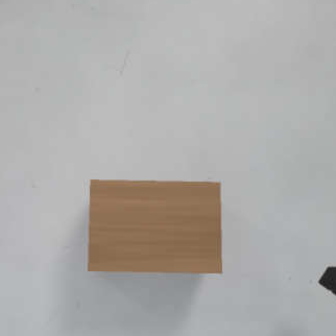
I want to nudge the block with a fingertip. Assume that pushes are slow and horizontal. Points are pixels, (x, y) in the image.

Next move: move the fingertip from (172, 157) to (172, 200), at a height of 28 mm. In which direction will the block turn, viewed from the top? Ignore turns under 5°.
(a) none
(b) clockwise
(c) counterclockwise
b
